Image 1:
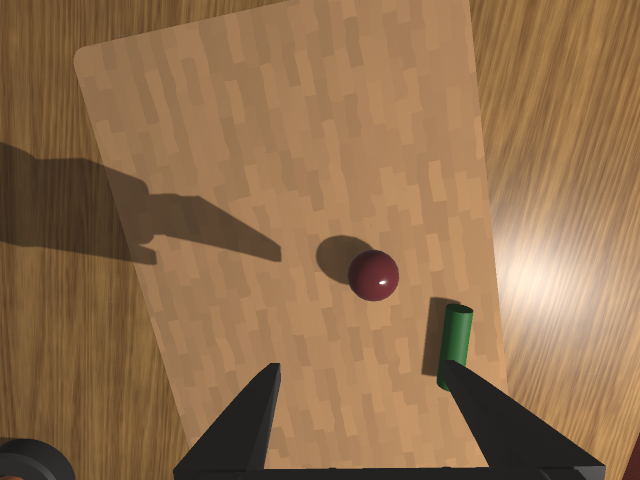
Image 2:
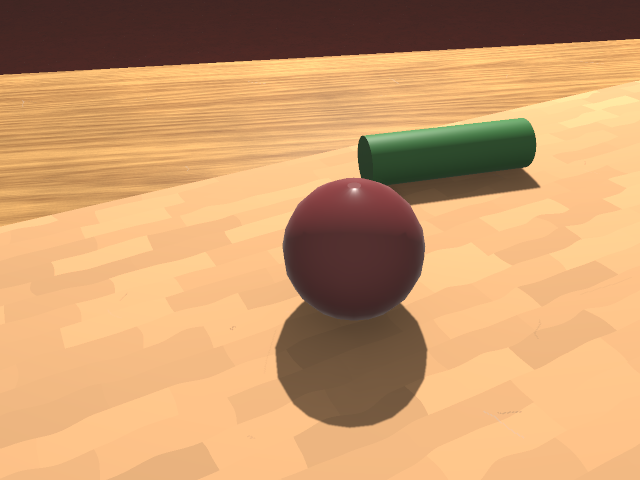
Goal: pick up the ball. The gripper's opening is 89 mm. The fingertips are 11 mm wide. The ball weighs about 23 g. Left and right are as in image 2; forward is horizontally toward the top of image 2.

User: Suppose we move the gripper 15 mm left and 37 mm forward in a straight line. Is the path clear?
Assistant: Yes.
